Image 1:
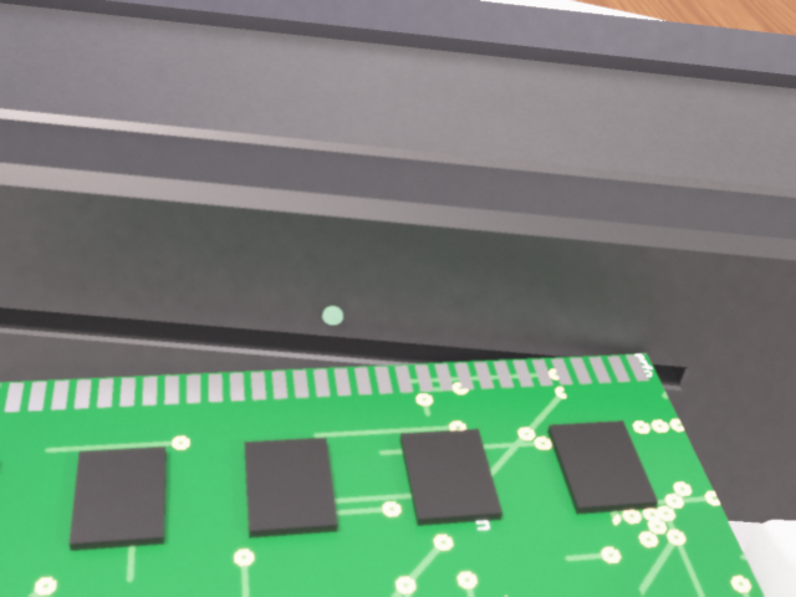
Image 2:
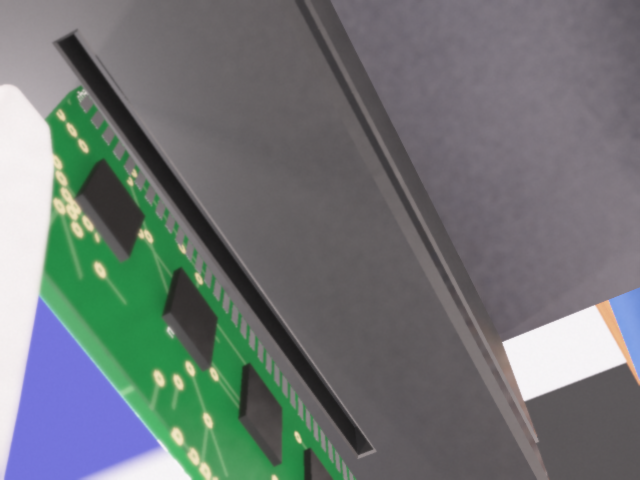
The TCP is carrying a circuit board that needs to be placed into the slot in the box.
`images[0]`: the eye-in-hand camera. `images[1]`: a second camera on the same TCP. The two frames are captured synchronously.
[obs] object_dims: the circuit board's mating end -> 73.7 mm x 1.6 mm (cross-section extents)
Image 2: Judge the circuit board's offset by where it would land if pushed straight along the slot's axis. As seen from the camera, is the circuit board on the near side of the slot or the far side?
far

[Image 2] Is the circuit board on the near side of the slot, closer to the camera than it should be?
No

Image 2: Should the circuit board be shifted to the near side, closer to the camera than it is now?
Yes

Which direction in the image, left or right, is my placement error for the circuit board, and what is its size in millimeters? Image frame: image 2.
Right, 1.0 mm

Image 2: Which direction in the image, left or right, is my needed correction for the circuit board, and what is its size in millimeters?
Left, 1.0 mm

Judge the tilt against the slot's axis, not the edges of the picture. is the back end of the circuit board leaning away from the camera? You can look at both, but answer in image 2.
no

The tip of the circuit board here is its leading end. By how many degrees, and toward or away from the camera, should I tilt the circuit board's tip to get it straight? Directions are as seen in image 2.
9 degrees, toward the camera.

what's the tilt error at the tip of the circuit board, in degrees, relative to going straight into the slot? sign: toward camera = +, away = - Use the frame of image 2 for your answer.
-9°

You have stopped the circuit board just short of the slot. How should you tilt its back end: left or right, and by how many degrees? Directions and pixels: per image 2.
Right, 2°

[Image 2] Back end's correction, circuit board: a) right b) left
a

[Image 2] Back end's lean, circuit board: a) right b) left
b

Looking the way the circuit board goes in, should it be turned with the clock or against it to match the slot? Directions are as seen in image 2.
With it

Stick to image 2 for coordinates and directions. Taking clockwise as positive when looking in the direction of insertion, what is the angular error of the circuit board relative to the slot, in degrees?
-2°
